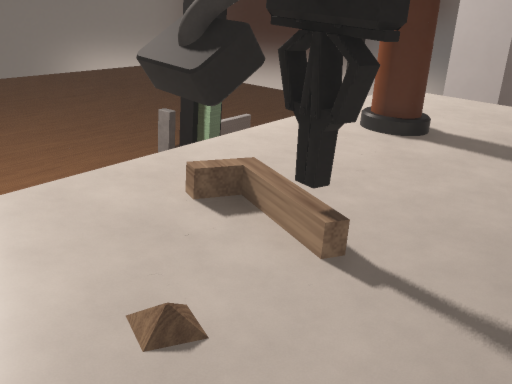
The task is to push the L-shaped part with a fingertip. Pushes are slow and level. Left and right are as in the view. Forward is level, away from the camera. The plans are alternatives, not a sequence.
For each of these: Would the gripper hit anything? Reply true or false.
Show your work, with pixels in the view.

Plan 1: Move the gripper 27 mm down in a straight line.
Path of the gripper's tip: [312, 182] to [308, 219]
Height above the table: 40 mm to 13 mm
After 16 mm, a finger hits the L-shaped part at [318, 202].
Answer: true

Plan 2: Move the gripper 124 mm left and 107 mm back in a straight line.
Path of the gripper's tip: [312, 182] to [85, 234]
Height above the table: 40 mm to 40 mm
Nothing is in the way.
Answer: false

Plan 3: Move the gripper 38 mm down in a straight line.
Path of the gripper's tip: [312, 182] to [306, 233]
Height above the table: 40 mm to 3 mm
After 16 mm, a finger hits the L-shaped part at [300, 205].
Answer: true

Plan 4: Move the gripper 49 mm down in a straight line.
Path of the gripper's tip: [312, 182] to [304, 248]
Height above the table: 40 mm to -9 mm
After 15 mm, a finger hits the L-shaped part at [300, 204].
Answer: true
